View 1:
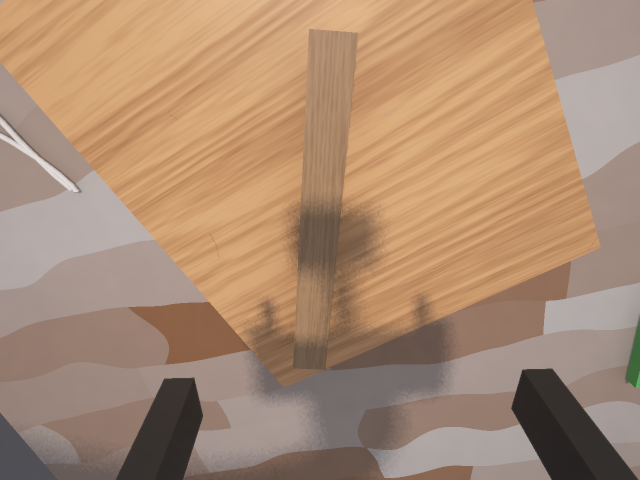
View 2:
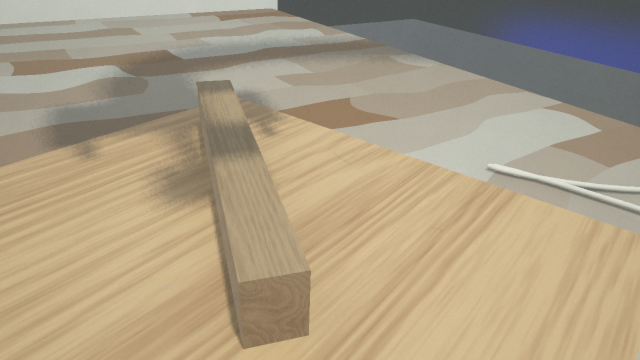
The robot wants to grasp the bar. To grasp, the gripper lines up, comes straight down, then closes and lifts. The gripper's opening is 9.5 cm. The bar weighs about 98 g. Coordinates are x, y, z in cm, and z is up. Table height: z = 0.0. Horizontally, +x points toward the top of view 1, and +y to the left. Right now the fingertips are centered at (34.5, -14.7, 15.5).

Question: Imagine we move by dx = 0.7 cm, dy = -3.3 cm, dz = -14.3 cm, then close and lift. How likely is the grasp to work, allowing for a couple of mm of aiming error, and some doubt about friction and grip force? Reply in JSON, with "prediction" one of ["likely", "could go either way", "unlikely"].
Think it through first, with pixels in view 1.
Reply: Open fingertips: (312, 206) and (460, 202)
Their height above the table: 1.3 cm
Way in: a finger hits the bar at (311, 205).
Answer: {"prediction": "unlikely"}

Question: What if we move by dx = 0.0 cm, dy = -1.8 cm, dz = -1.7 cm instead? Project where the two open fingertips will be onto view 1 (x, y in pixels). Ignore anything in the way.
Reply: (266, 354) and (543, 347)

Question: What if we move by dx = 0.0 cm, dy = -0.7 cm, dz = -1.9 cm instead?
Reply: (236, 350) and (510, 343)

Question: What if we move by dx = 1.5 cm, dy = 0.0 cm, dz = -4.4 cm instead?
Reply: (226, 276) and (468, 270)
